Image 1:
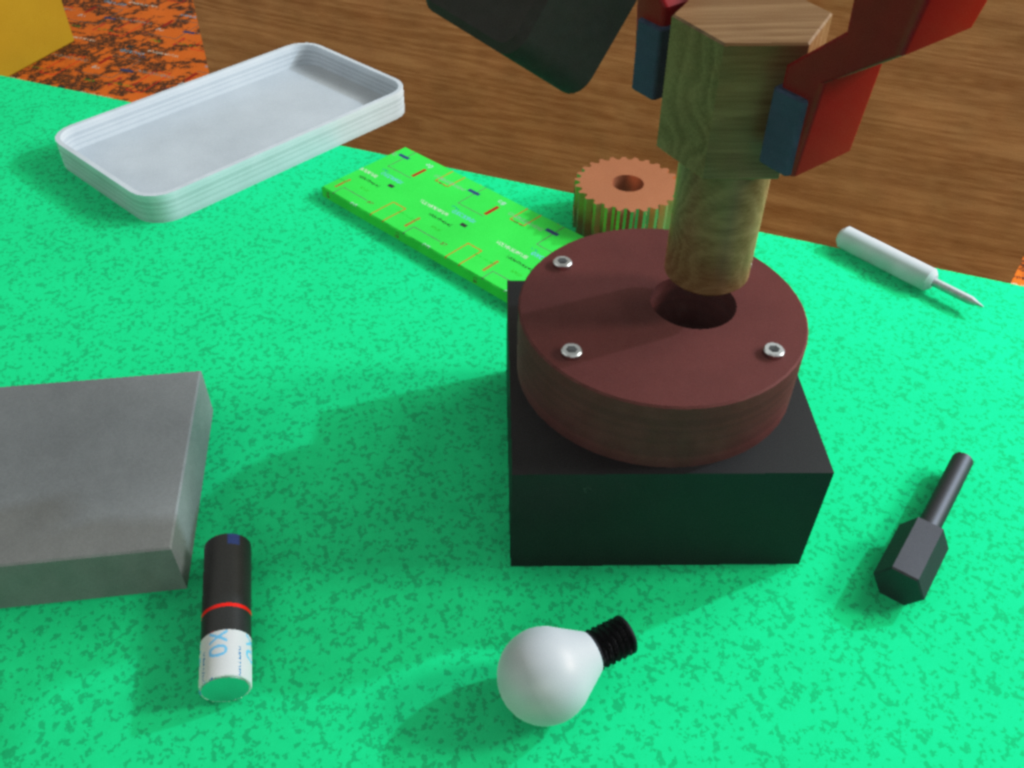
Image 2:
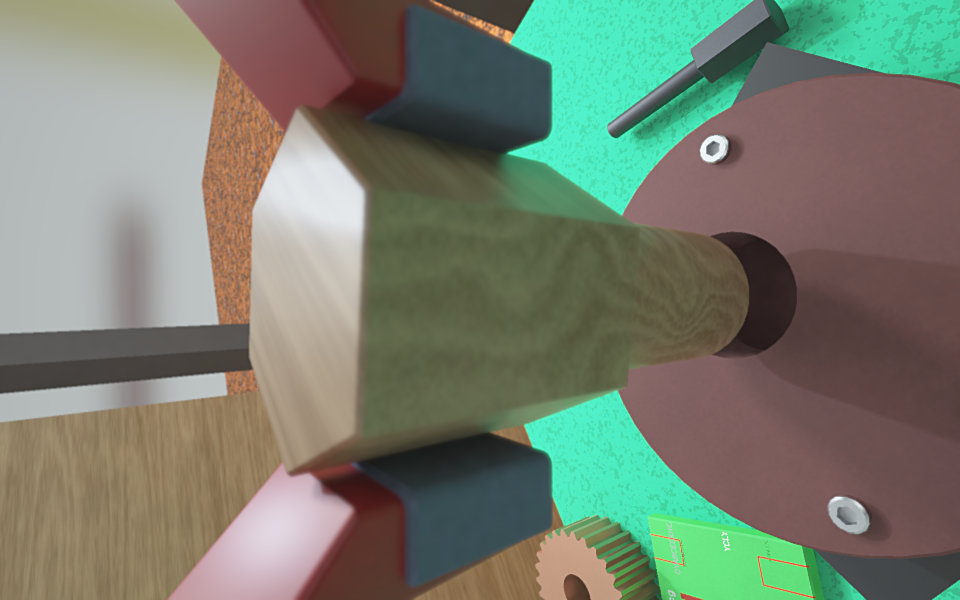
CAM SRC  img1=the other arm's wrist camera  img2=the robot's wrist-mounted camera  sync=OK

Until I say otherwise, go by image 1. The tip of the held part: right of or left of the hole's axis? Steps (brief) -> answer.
Tip at (705, 273), hole at (693, 301)
Gap along the axis ≈ 9.6 mm
Pushed straight in, it lands at (700, 298)
Its miss has a component of 6.6 px right
Scale that way ≈ 3.24 px/mm
Offset = 6.6 / 3.24 = 2.0 mm
Final answer: Right
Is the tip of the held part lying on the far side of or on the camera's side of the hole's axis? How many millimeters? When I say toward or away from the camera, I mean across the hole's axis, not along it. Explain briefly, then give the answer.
Image 1: tip at (705, 273), hole at (693, 301)
Image 2: tip at (688, 295), hole at (727, 295)
Let g be the gap along the axis, d the offset away from image 1's camera, and s the offset to the right in image 1
s ≈ 2.0 mm
In image 1 it looks 9.1 mm out along the axis: 0.8 g + 0.6 d = 9.1
In image 2 it looks -0.1 mm across the axis (down is positive): 0.62 d - 0.79 s = -0.1
Solving: g = 9.6 mm, d = 2.4 mm
Final answer: 2.4 mm to the far side
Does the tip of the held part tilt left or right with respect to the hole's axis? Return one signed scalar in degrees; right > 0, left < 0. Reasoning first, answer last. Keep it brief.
Tip at (705, 273)
50 mm back along its center line: (732, 124)
If it were straight, that would be at (735, 122)
The difference has a component of 2.2 px left
At about 3.79 px/mm, that's 2.2 / 3.79 = 0.6 mm
Its tail end leans asin(0.6 / 50) = 1° that way, so its tip points right
Final answer: 1
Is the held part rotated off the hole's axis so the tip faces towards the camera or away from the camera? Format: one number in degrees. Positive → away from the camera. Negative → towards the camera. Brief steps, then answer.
Tip at (705, 273)
50 mm back along its center line: (732, 124)
If it were straight, that would be at (735, 122)
The difference has a component of 2.9 px towards the camera
At about 1.71 px/mm, that's 2.9 / 1.71 = 1.7 mm
Its tail end leans asin(1.7 / 50) = 2° that way, so its tip points away from the camera
Final answer: 2
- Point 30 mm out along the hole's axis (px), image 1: (708, 219)
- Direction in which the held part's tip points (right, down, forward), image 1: [0.01, 0.71, 0.70]
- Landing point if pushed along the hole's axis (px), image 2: (712, 295)
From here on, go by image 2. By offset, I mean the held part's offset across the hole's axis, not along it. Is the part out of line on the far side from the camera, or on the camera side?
On the far side from the camera, 3.2 mm.
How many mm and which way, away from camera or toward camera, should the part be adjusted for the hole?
3.2 mm toward the camera.
